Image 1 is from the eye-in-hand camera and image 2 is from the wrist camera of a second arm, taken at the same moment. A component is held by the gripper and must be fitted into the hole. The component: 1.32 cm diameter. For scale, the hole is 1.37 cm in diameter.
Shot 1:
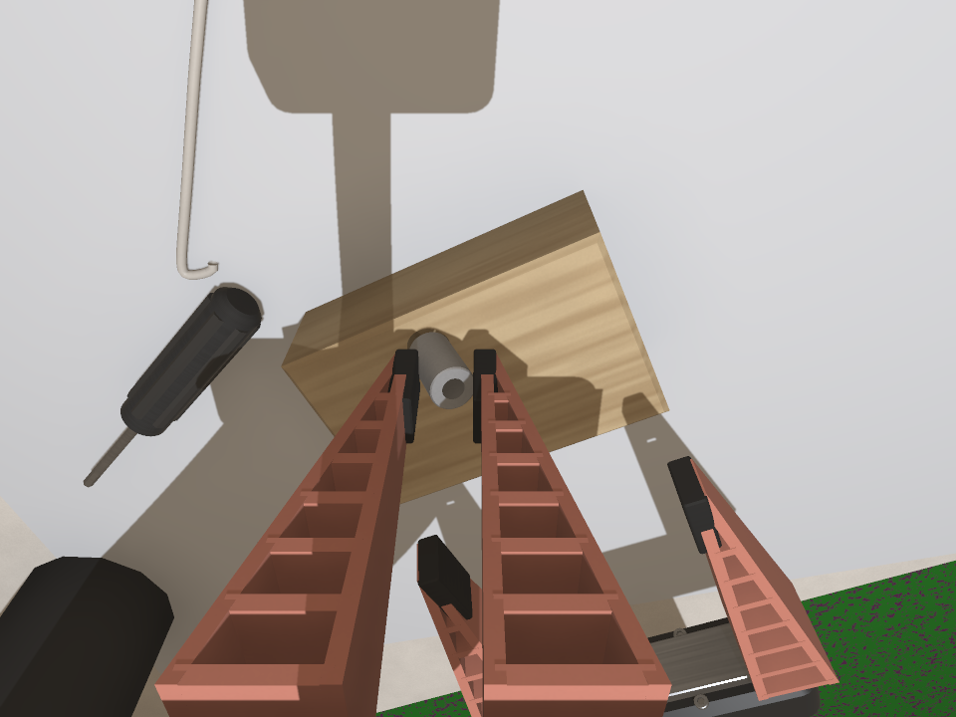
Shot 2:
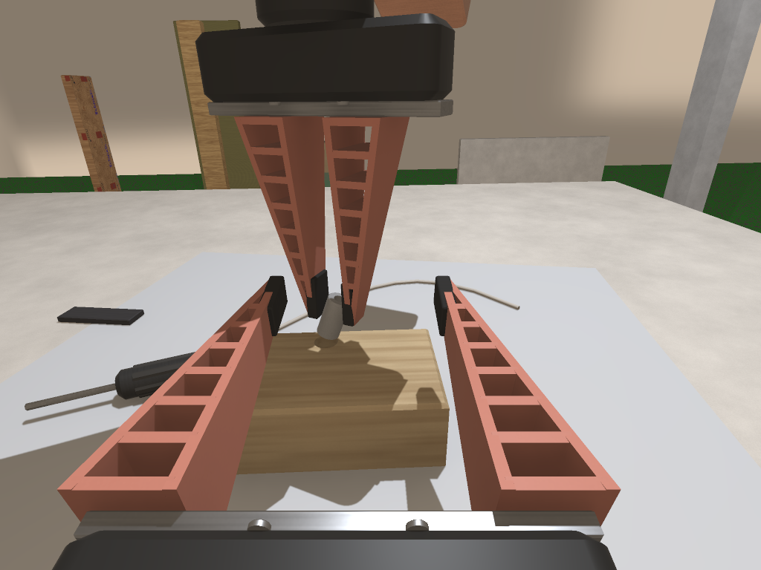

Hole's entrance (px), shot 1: (429,347)
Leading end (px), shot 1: (429,352)
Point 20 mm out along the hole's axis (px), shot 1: (424,384)
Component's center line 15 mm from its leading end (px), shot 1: (444,374)
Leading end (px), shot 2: (328,332)
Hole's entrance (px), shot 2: (326,341)
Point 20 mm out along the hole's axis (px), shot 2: (323,311)
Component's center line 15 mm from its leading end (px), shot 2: (335,311)
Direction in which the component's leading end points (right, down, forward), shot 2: [-0.33, 0.84, 0.44]
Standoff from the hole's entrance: 0.0053 m
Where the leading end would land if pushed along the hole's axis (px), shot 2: (328,340)
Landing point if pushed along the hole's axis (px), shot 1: (431,342)

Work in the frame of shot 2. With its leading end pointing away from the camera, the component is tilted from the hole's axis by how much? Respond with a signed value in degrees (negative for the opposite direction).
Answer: 6.3

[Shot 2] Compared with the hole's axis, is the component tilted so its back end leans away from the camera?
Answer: No

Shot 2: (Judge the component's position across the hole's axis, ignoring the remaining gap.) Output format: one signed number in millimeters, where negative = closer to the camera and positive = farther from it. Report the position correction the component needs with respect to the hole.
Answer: -1.2

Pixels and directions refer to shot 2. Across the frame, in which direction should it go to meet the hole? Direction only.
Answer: left

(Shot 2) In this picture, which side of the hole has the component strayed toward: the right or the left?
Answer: It has strayed toward the right.

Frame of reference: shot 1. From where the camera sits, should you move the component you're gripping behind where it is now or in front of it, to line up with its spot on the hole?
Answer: Behind
